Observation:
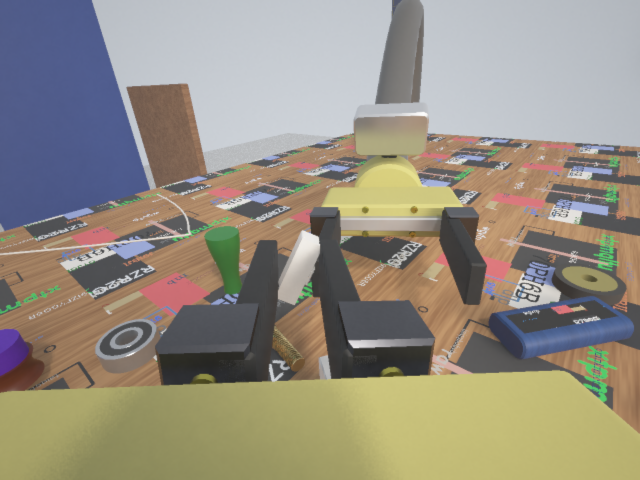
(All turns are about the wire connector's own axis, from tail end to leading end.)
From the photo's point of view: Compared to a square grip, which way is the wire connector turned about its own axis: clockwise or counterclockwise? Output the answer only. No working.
clockwise
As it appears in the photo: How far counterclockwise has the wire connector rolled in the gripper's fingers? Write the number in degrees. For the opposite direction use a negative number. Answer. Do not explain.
-24.1
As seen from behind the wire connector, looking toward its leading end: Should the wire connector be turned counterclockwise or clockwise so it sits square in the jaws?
counterclockwise
